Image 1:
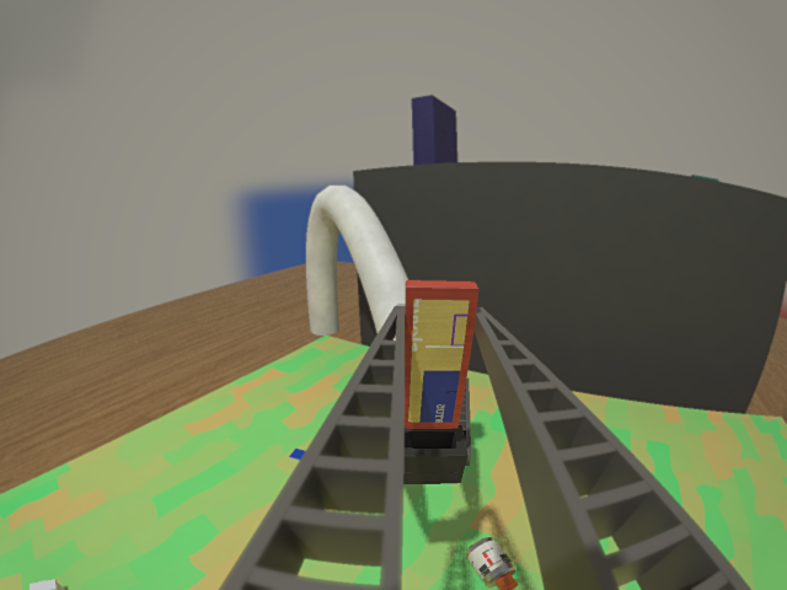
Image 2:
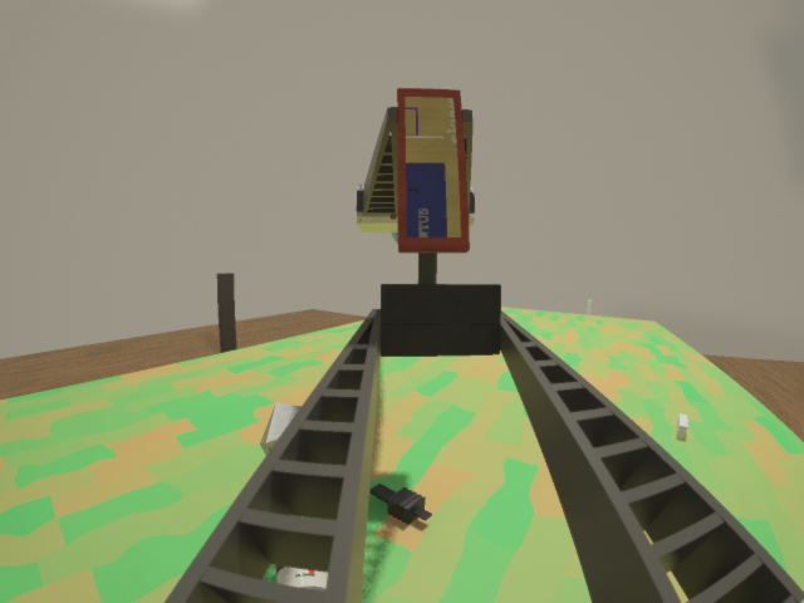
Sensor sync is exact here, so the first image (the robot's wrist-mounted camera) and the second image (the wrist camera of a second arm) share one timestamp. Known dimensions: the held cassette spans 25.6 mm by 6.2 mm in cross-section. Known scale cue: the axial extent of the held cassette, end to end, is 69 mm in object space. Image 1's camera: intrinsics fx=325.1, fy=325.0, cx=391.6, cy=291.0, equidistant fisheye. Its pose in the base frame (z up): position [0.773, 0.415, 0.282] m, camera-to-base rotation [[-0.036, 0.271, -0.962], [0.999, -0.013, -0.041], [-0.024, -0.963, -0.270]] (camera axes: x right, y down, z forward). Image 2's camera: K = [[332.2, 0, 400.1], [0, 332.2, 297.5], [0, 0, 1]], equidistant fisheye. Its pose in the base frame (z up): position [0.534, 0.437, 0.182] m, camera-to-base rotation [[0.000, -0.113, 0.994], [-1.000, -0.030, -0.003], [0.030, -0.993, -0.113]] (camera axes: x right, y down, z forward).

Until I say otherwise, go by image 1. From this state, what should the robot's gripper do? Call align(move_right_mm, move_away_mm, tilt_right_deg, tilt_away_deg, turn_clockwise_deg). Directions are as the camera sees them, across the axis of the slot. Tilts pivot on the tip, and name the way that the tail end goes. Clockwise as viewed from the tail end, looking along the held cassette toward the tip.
align(-1.8, 1.0, 0, 0, 0)
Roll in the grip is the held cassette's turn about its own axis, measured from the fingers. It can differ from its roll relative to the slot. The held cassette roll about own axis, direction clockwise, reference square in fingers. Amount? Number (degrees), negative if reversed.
0
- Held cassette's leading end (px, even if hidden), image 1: (429, 424)
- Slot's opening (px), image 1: (423, 440)
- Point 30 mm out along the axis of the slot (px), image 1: (428, 393)
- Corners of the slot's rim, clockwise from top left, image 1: (392, 431), (454, 431), (456, 448), (391, 448)
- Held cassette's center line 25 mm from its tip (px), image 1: (433, 382)
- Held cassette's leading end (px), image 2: (433, 252)
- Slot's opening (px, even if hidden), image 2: (438, 284)
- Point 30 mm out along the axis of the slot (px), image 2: (437, 203)
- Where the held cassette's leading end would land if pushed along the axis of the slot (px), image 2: (433, 284)
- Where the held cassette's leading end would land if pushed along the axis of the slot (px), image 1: (427, 441)
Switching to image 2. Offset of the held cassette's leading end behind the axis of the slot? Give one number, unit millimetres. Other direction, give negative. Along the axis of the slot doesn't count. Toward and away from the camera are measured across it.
1.0
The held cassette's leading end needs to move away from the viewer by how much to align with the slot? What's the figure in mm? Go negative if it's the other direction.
-1.0
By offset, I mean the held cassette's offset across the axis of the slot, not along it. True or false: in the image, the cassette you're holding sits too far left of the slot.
True
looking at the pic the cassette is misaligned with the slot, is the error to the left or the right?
to the left
